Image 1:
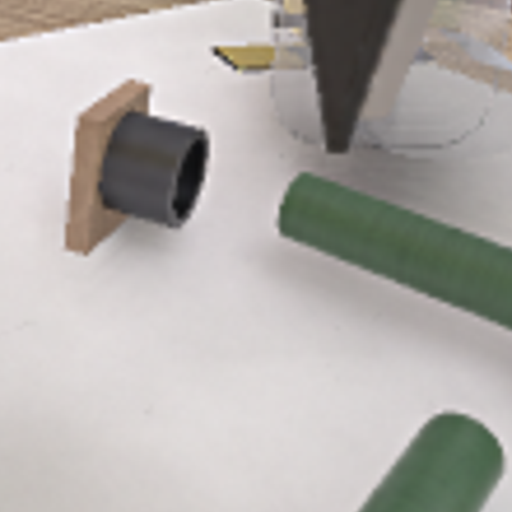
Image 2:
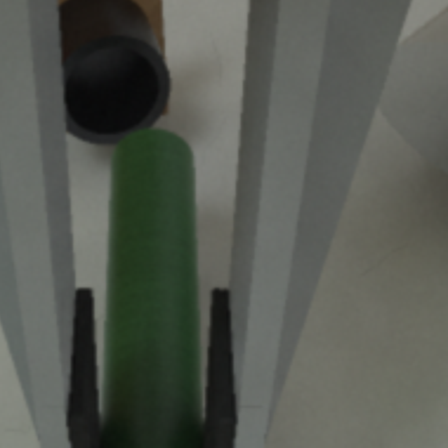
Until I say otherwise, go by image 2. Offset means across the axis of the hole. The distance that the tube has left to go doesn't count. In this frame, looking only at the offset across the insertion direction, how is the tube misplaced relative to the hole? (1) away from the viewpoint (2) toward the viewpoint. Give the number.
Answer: 1
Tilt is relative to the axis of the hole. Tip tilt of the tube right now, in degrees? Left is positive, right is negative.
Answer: -12°
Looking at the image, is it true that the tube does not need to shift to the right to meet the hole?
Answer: Yes
